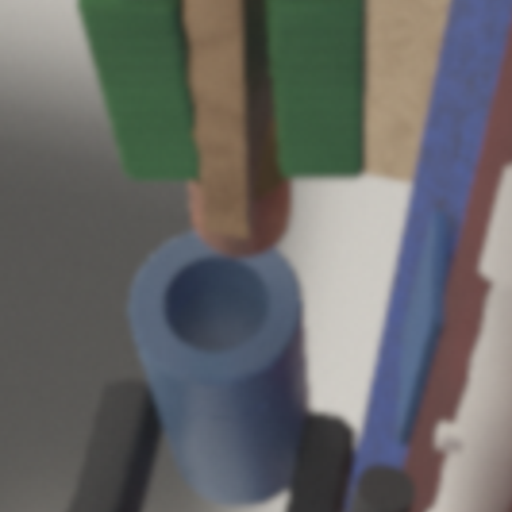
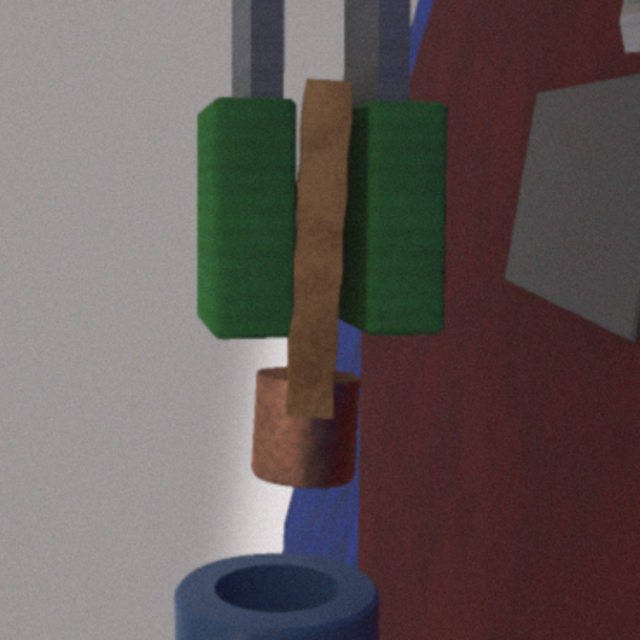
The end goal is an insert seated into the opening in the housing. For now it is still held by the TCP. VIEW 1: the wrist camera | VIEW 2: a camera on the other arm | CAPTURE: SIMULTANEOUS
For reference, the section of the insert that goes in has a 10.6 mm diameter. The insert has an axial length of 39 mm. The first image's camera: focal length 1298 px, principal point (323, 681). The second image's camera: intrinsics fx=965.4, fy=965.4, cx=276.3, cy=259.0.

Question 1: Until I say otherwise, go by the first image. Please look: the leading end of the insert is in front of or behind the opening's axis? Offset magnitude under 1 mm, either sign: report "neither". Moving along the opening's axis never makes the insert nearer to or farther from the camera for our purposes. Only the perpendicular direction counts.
behind
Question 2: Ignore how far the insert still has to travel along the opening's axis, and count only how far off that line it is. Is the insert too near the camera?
No
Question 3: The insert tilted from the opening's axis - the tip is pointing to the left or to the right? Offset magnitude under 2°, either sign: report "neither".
left
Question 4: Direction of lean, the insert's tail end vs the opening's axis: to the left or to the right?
right
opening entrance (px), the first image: (216, 303)
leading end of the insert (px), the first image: (242, 216)
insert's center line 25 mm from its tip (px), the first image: (235, 47)
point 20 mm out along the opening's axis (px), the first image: (195, 195)
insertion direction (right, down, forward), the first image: [0.02, 0.24, 0.97]
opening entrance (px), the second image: (276, 586)
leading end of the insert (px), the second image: (302, 475)
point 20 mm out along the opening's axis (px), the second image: (276, 380)
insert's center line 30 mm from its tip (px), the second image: (320, 179)
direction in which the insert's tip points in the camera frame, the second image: [-0.06, 1.00, 0.03]
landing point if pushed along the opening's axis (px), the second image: (302, 566)
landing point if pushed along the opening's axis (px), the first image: (248, 264)
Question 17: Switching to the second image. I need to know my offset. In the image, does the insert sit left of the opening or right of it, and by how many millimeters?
Right of it, 2.5 mm
